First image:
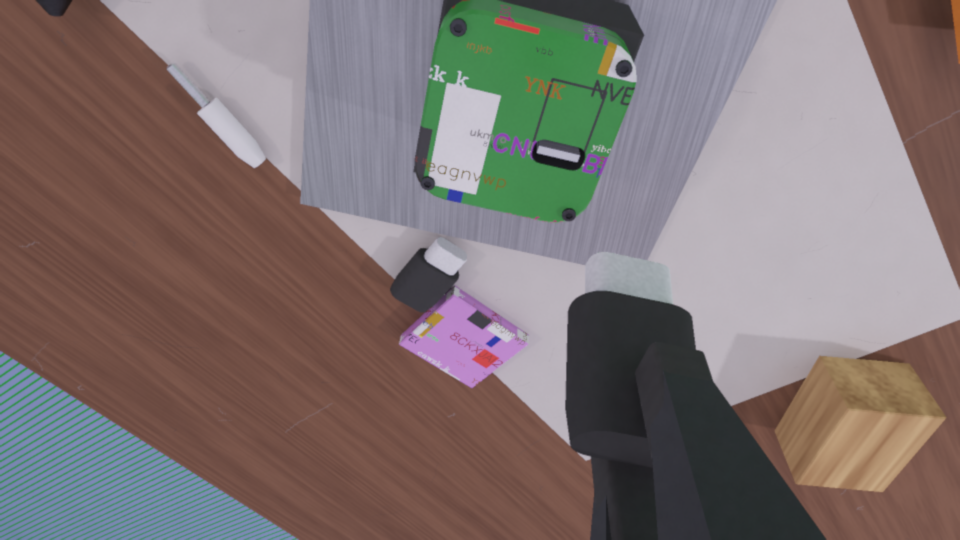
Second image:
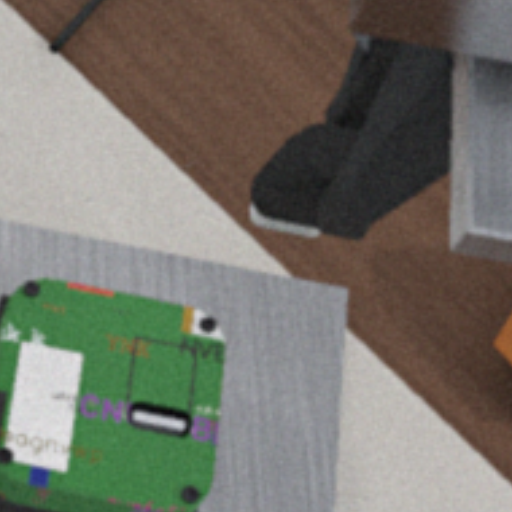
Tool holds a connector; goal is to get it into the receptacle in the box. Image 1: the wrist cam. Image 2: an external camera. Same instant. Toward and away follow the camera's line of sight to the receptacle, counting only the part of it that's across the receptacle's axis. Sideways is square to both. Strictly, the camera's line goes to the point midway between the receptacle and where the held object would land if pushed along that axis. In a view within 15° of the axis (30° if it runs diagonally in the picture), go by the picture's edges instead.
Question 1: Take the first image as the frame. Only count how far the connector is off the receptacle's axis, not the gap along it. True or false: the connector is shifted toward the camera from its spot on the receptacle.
True
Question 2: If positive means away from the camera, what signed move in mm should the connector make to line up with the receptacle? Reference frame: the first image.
+11.1 mm
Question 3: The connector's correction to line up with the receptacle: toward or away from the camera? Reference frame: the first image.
Away
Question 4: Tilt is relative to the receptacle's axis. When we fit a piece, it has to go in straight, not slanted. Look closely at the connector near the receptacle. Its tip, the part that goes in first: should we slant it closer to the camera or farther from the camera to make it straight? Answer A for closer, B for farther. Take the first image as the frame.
B
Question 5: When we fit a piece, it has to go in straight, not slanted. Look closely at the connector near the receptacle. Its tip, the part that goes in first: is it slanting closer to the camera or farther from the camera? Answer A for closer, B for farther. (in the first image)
A
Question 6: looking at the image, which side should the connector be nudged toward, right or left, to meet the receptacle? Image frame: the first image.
left
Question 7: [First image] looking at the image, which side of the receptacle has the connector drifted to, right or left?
right
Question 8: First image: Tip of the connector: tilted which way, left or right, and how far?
7° to the right
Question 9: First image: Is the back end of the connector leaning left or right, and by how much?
Left, 7°
